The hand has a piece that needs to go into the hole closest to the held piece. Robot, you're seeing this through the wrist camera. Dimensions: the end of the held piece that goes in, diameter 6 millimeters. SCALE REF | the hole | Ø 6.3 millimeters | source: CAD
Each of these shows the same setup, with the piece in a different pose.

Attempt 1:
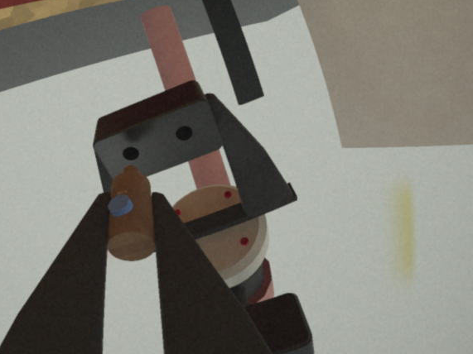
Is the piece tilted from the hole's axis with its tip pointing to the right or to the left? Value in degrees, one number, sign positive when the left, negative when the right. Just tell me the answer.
0.0
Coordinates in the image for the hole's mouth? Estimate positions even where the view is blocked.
(130, 153)

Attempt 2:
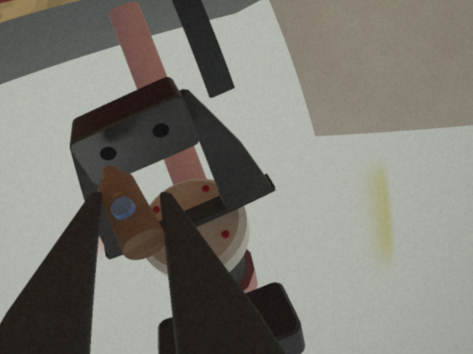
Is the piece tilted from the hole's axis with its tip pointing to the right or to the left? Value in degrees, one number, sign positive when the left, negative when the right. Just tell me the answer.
+13.5
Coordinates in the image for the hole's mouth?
(108, 153)

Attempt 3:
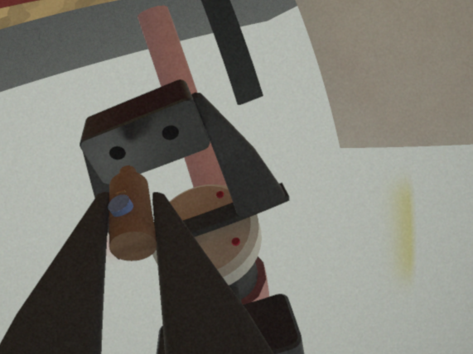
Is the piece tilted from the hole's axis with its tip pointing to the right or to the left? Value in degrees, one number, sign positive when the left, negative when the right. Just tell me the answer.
+2.6
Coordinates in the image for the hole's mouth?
(117, 153)

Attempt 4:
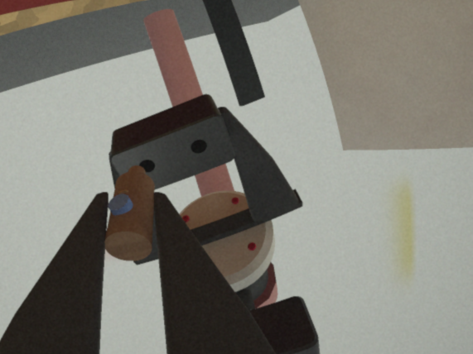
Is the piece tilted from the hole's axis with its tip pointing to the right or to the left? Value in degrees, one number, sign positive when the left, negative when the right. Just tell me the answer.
-5.1
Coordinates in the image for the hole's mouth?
(147, 166)

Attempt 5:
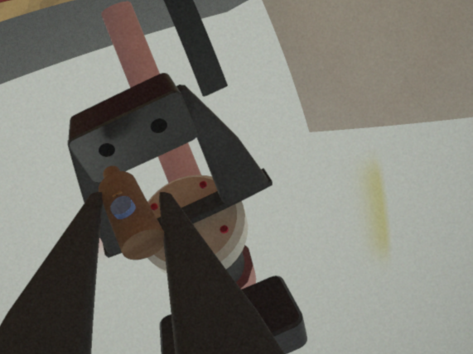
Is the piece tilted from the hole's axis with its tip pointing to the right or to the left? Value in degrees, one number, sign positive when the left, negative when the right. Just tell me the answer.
+10.5
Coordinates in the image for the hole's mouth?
(106, 150)

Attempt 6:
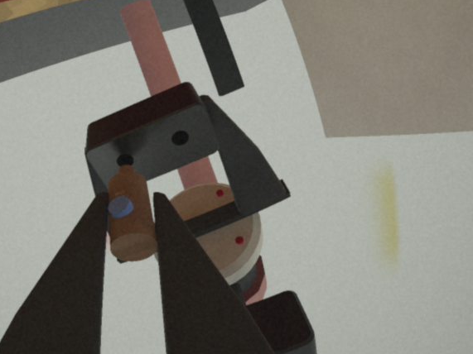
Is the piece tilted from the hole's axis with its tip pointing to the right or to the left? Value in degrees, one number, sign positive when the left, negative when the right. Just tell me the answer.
0.0
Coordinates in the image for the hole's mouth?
(125, 161)

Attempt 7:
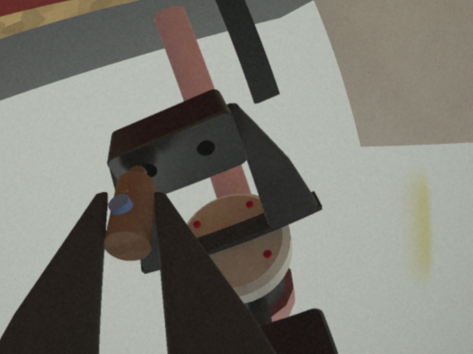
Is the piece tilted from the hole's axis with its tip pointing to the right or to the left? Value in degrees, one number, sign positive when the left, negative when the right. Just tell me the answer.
-4.3
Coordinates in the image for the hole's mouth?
(148, 171)

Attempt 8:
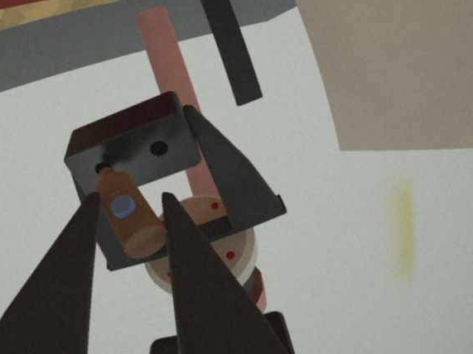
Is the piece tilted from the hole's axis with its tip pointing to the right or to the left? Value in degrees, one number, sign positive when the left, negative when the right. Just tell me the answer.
+21.7
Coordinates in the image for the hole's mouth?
(103, 169)
